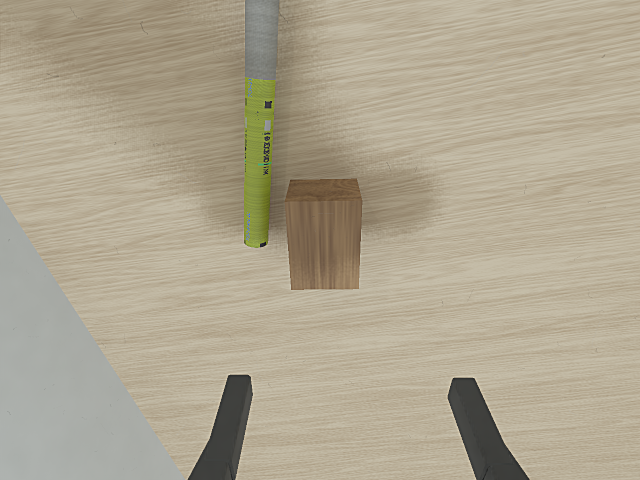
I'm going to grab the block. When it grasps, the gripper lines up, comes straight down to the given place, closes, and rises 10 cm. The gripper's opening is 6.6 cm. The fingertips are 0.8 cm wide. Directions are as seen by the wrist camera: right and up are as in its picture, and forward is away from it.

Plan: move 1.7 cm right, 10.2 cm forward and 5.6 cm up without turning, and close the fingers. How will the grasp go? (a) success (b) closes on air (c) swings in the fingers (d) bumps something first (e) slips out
d

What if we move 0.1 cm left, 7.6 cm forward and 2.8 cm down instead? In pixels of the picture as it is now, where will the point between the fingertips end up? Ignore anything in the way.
[335, 378]

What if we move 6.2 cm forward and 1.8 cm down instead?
[339, 370]

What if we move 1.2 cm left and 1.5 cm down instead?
[314, 429]

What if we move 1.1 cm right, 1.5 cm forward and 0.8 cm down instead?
[376, 391]
